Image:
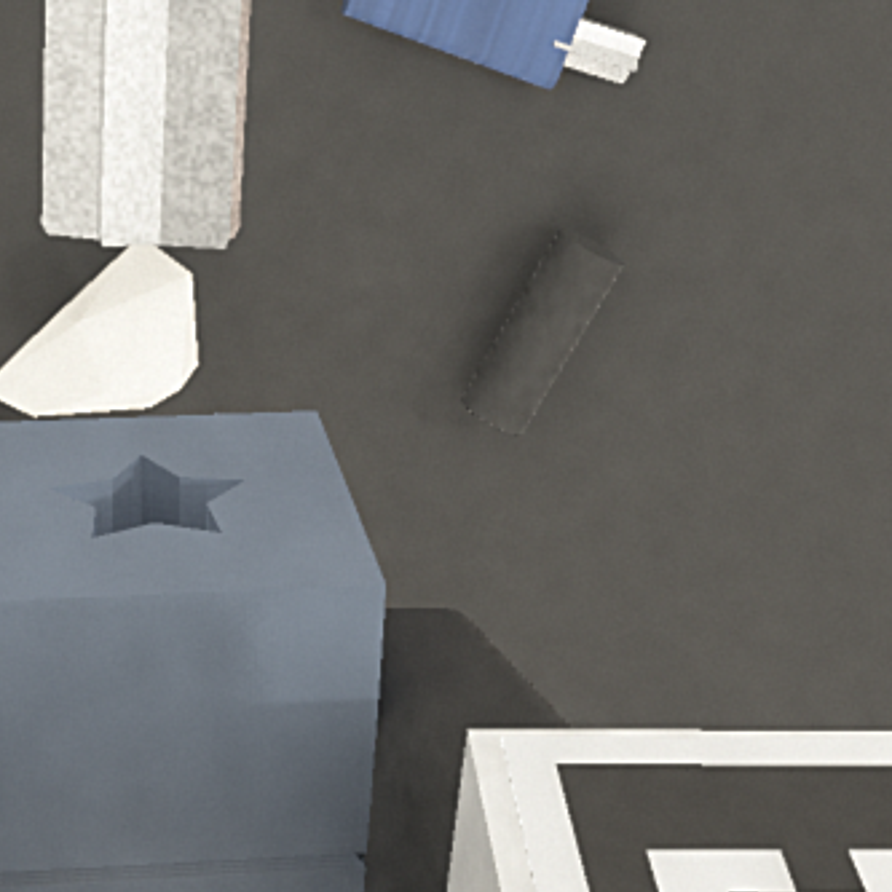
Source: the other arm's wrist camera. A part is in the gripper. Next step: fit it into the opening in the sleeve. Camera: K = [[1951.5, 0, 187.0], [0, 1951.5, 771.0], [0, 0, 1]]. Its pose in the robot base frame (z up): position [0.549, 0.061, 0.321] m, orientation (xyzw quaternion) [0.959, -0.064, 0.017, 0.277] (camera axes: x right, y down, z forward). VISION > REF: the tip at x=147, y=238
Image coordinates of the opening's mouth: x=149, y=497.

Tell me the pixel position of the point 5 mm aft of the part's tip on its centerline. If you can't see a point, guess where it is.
x=152, y=110
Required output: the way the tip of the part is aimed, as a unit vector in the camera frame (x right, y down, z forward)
[-0.04, 0.94, 0.35]
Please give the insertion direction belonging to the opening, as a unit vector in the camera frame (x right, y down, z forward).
[0.00, 0.84, 0.54]
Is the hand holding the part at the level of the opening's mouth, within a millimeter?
no
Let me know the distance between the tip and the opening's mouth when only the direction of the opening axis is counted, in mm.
11.6
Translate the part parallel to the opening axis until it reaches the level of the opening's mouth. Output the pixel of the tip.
x=149, y=498
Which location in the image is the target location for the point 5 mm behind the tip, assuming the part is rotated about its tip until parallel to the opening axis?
x=146, y=114
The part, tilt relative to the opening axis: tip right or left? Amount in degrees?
2° left
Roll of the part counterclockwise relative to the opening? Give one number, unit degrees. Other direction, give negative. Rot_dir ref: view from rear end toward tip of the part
6
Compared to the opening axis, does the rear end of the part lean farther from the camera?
yes
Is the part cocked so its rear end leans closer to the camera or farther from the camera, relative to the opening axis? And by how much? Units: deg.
12° farther
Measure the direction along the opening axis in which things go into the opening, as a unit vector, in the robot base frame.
[-0.12, -0.99, -0.02]
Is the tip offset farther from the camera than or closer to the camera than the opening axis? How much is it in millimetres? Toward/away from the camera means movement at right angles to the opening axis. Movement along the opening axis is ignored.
0.0 mm
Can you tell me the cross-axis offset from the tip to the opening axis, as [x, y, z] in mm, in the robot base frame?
[0.0, 0.0, 0.0]
